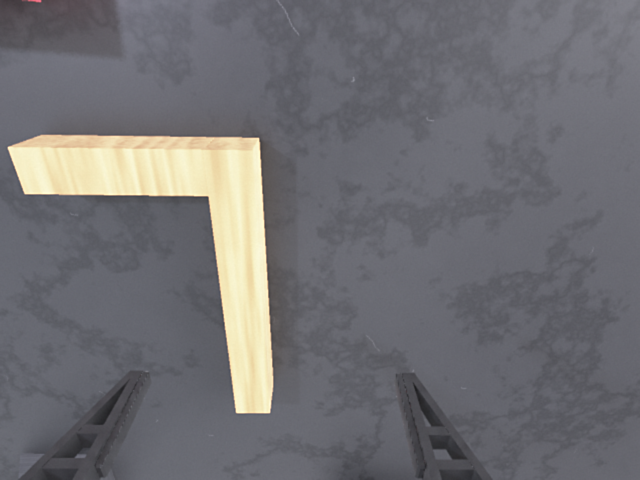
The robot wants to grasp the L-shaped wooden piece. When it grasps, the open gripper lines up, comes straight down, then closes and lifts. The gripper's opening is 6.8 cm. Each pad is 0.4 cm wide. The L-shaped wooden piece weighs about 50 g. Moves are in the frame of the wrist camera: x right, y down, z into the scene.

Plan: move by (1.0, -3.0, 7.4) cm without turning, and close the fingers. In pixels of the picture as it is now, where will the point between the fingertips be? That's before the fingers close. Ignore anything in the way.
(313, 257)

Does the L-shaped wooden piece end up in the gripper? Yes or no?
No
